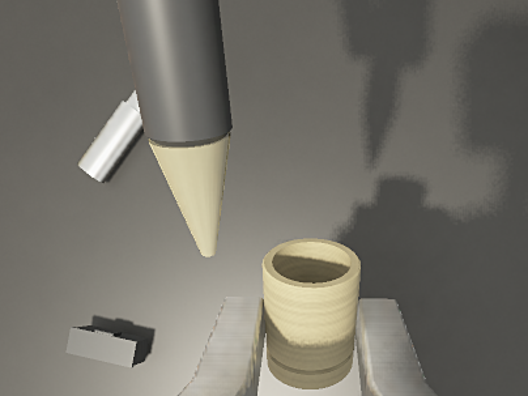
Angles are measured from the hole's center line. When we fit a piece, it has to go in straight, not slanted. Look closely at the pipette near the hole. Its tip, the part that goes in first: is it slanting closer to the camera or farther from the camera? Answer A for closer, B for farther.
A
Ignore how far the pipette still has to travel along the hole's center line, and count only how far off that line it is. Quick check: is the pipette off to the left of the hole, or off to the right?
It's off to the left.
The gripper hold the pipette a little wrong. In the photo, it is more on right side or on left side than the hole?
Left side
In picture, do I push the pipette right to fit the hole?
Yes
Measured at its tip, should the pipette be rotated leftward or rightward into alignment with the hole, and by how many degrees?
Leftward, 2°
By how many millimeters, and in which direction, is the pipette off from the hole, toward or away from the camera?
10.5 mm toward the camera
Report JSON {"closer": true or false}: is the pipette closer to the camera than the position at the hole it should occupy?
{"closer": true}
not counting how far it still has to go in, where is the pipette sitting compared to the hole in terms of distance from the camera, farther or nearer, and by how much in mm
nearer, 10.5 mm
